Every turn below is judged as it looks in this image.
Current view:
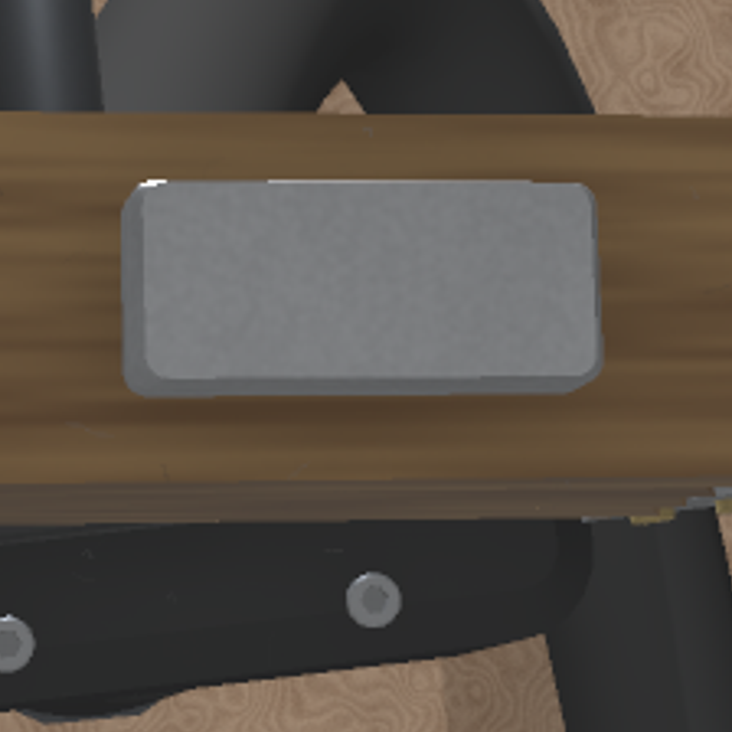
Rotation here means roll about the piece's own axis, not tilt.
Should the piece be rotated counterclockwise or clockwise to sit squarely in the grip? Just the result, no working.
Counterclockwise
